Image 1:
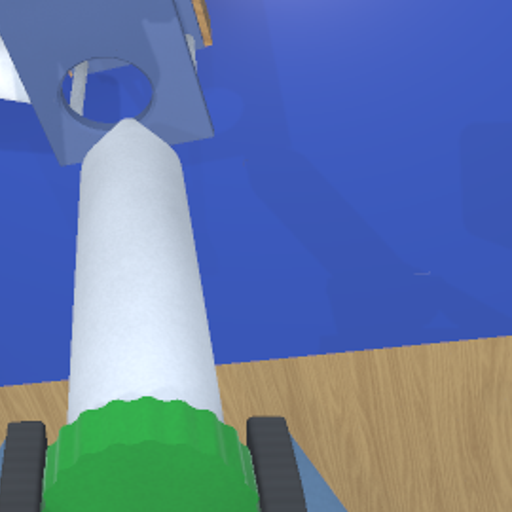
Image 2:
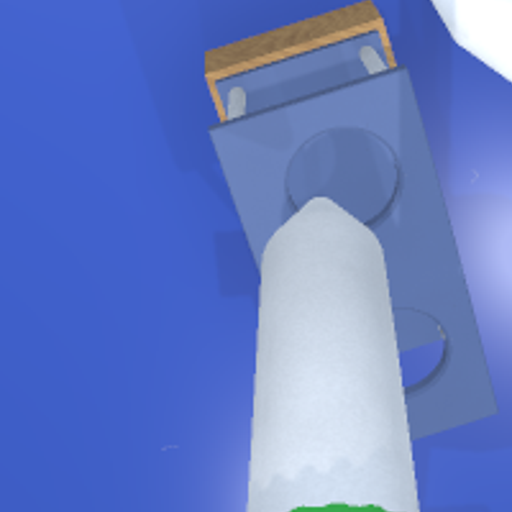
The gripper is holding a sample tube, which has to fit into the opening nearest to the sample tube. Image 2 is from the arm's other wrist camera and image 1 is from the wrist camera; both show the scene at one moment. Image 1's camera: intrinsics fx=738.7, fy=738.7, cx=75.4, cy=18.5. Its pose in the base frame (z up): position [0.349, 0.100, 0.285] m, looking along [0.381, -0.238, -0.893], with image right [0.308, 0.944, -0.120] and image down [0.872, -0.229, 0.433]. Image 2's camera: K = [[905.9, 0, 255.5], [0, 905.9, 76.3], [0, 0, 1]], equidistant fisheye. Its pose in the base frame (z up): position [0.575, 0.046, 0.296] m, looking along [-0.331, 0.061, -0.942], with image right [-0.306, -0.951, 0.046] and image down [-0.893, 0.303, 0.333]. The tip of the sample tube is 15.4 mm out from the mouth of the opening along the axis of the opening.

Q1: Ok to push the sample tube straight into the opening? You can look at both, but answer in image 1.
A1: Not yet. Tilt the sample tube's tail end 2 deg left and 10 deg away from the camera, pivoting on its leading end. Move the sample tube 7 mm left and 1 mm away from the camera. Then push it straight in.
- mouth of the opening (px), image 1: [106, 97]
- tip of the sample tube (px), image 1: [128, 127]
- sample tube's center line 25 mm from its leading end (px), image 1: [131, 176]
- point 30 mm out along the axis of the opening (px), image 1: [101, 162]
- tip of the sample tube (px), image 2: [320, 208]
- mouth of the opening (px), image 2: [344, 183]
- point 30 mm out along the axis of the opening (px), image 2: [357, 227]
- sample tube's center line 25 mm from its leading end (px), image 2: [323, 265]
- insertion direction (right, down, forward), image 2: [-0.01, -0.23, 0.97]
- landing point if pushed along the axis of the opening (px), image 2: [315, 187]
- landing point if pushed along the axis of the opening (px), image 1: [129, 96]
